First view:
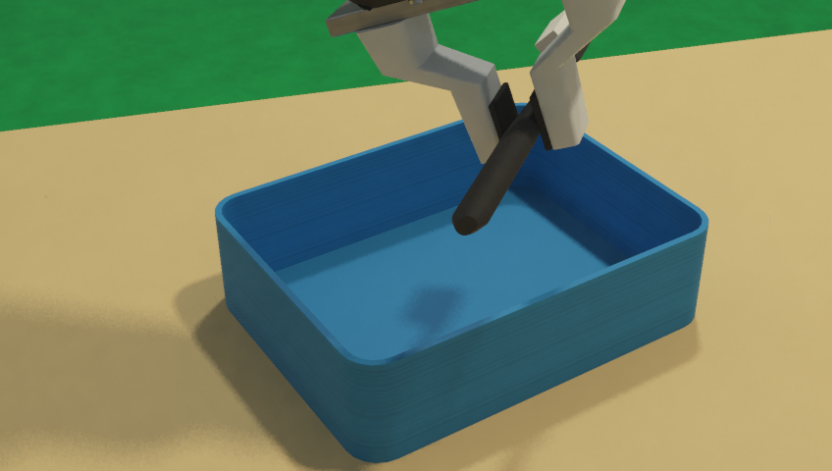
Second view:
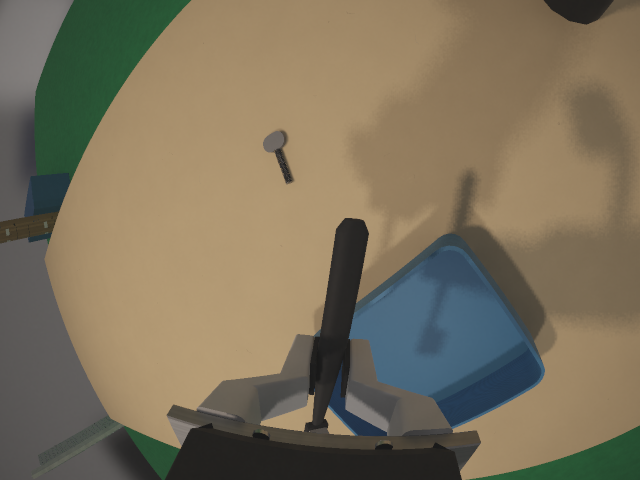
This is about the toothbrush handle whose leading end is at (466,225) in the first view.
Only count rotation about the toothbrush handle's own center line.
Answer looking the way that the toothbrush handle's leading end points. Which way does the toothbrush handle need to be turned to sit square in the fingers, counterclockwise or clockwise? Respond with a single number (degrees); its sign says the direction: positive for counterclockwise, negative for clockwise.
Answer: 25
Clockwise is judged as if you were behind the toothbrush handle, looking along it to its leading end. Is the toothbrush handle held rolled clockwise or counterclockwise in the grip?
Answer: Clockwise
